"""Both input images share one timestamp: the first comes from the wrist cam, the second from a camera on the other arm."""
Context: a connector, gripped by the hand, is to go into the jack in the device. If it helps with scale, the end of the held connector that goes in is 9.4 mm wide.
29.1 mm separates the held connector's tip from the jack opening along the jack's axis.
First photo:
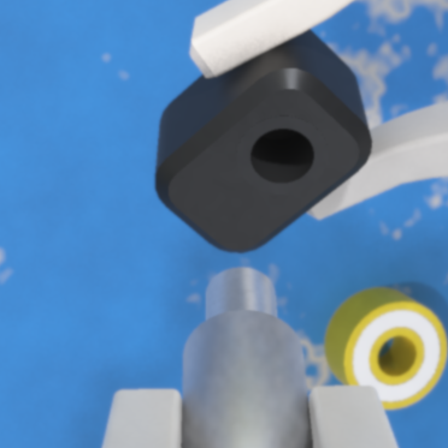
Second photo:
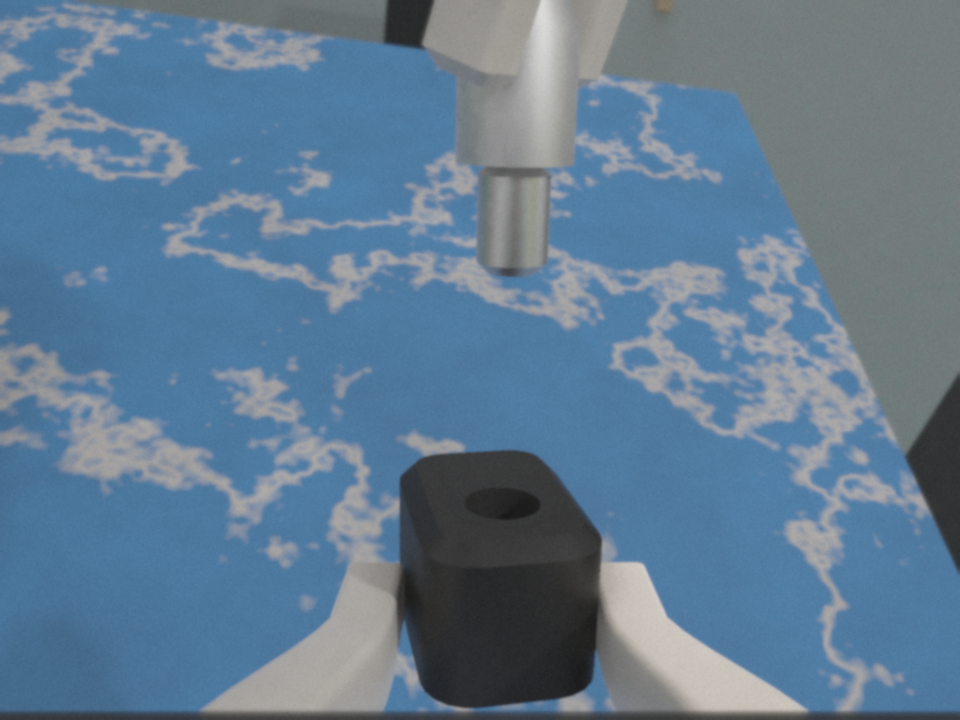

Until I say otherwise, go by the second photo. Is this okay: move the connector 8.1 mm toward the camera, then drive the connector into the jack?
Yes. It's already straight, so go ahead.
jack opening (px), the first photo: [282, 156]
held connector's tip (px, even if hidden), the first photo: [240, 289]
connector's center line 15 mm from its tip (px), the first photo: [243, 362]
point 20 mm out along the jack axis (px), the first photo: [289, 227]
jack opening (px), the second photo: [502, 503]
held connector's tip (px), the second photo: [511, 272]
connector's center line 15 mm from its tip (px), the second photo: [515, 154]
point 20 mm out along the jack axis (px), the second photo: [506, 356]
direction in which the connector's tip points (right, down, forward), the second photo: [-0.02, 0.96, 0.28]
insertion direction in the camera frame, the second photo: [-0.02, 0.96, 0.27]
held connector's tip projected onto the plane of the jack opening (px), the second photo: [505, 479]
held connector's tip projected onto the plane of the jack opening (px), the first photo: [236, 177]
